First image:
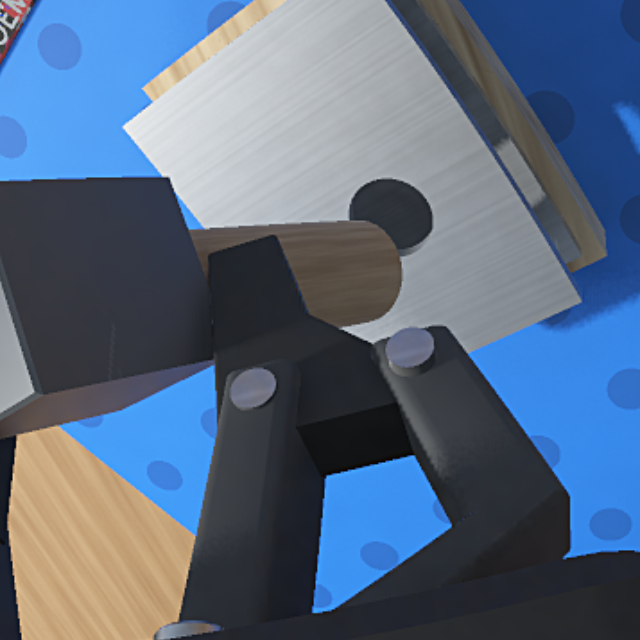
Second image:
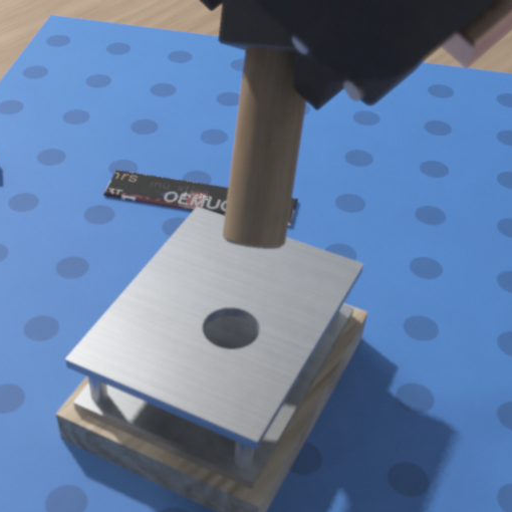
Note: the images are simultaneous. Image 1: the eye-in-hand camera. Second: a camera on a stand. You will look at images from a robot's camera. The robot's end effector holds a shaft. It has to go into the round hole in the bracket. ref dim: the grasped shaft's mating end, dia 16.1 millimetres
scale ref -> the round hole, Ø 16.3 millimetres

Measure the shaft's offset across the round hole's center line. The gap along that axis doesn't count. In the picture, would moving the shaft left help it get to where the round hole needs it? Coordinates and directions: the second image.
Yes
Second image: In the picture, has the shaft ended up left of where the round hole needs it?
No
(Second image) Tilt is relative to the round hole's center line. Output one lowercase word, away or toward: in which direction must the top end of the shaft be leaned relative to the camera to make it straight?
toward
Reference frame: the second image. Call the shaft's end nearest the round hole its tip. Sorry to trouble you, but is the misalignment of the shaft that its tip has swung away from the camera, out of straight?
No
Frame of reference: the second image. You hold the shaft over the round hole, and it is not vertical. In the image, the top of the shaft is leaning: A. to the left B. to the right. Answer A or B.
B
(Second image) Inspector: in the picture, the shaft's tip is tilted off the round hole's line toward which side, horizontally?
Left
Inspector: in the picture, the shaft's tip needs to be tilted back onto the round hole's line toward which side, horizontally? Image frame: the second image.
Right
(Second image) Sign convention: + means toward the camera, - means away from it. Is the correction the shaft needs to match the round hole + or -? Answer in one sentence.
The correction is +.
